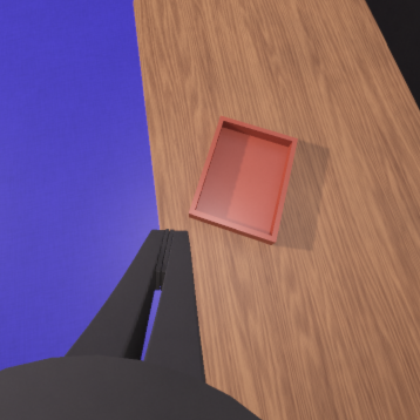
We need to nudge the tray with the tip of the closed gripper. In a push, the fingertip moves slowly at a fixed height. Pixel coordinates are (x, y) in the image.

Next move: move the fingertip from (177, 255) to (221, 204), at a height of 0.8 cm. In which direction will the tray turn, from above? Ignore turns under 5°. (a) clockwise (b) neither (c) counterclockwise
b
